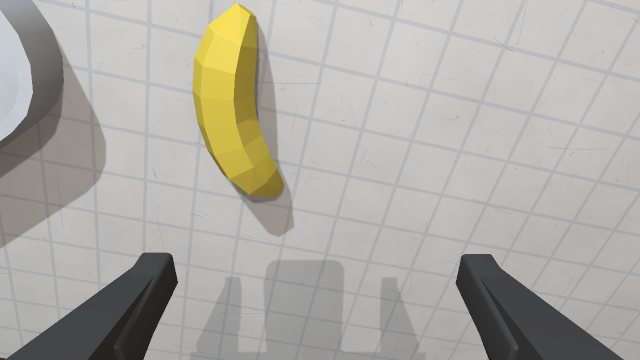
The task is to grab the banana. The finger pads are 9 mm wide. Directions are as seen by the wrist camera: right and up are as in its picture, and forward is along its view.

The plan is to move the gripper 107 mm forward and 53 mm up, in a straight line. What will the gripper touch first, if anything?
The banana

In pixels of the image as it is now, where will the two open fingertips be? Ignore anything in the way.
[247, 129] and [387, 130]

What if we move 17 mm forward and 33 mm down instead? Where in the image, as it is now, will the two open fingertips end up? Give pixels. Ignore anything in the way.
[195, 358] and [438, 358]

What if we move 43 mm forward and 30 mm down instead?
[217, 319] and [417, 319]

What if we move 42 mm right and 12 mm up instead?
[325, 223] and [606, 224]

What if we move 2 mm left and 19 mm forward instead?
[191, 254] and [429, 255]

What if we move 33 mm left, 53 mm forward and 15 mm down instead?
[146, 274] and [334, 275]

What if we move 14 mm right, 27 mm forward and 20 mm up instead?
[245, 194] and [469, 195]

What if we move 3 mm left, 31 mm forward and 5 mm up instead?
[200, 234] and [417, 235]

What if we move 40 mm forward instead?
[216, 244] and [420, 244]
